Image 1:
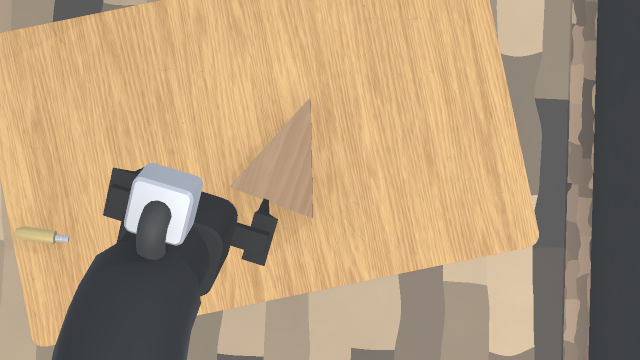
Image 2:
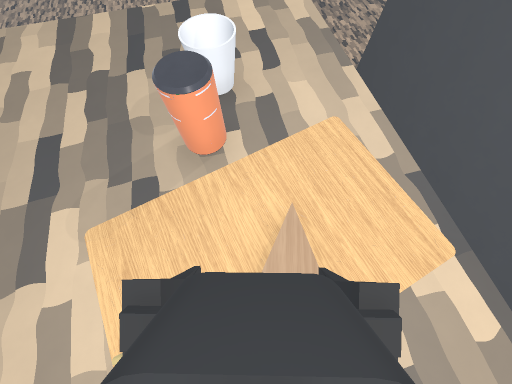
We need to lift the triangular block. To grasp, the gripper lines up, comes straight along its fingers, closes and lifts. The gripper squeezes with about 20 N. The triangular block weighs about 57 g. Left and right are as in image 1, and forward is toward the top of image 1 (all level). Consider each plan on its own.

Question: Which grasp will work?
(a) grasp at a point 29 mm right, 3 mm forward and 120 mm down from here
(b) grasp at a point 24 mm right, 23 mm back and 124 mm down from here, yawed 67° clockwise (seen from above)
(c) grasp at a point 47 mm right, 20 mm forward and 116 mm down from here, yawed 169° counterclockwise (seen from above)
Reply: (c)
